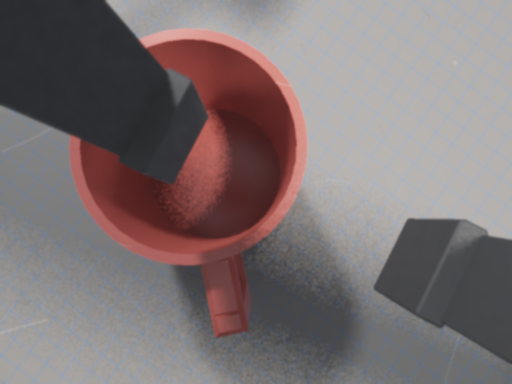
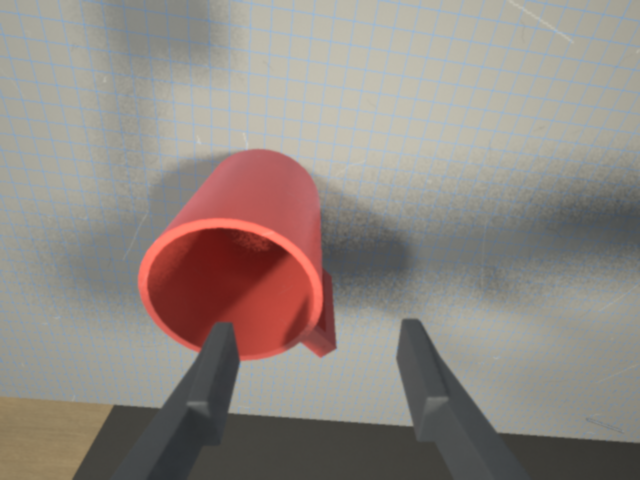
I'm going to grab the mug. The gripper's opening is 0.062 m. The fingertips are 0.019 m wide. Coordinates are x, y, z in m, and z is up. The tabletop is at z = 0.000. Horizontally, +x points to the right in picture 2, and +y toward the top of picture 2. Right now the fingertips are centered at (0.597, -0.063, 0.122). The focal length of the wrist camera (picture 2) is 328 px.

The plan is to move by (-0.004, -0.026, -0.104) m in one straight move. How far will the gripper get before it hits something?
About 0.079 m

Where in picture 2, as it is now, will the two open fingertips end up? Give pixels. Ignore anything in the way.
(266, 253) and (355, 252)

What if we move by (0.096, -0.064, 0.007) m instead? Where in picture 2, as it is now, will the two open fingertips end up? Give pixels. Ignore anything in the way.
(456, 448) and (589, 445)

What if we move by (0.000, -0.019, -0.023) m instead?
(252, 331) and (382, 329)

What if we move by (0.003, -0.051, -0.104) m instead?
(279, 282) and (363, 281)

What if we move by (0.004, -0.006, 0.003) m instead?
(247, 359) and (407, 356)

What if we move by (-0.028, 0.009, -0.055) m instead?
(203, 248) and (323, 245)

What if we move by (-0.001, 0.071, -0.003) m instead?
(203, 157) and (421, 153)

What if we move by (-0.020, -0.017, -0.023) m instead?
(209, 330) and (340, 328)

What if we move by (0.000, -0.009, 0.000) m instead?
(239, 357) and (395, 354)
